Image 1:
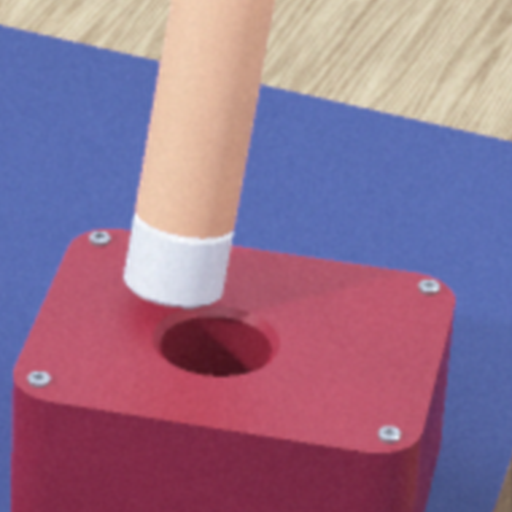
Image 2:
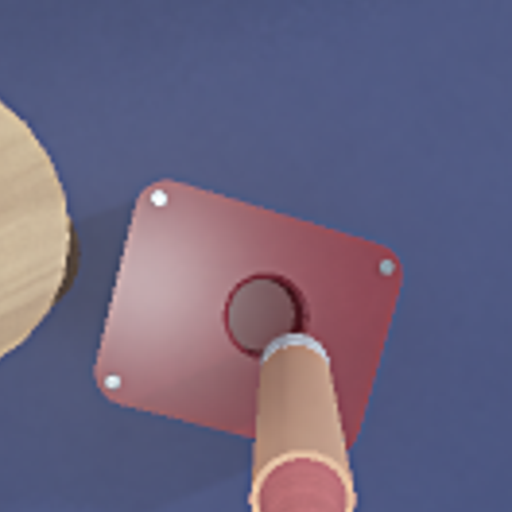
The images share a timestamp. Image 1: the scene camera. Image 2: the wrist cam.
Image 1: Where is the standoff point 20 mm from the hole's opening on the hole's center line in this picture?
(221, 250)

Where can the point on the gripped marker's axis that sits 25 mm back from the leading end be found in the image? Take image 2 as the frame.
(296, 389)

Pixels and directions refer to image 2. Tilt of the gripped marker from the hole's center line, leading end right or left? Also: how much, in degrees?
7 degrees right

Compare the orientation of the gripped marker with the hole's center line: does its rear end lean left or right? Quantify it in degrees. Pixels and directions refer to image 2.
7 degrees left

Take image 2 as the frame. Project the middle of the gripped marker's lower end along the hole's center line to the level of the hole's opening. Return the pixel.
(293, 365)

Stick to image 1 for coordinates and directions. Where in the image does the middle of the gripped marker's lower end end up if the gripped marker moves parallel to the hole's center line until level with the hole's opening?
(171, 301)

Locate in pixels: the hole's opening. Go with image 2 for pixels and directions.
(266, 317)

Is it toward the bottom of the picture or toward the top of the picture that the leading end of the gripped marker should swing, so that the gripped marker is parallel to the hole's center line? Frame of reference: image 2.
down

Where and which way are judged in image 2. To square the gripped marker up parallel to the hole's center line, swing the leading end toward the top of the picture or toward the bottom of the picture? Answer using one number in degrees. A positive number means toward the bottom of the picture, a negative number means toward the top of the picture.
+9

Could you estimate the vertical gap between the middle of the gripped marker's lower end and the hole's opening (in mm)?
2.7

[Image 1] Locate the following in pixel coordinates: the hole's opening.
(216, 340)

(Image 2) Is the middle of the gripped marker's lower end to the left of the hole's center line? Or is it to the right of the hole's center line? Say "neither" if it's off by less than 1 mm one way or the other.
right

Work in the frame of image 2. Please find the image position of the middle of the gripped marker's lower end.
(294, 366)

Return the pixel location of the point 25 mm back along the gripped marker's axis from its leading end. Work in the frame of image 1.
(193, 168)

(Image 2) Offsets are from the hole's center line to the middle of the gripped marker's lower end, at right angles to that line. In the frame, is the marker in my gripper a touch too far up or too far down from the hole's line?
down

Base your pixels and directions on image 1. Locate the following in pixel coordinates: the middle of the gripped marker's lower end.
(172, 289)

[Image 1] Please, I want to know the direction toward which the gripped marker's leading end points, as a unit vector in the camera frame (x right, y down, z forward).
[-0.13, 0.92, 0.36]

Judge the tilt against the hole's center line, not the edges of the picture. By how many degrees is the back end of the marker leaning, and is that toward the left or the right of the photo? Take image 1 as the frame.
6°, toward the right.

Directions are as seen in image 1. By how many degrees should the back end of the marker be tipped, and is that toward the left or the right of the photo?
6°, toward the left.
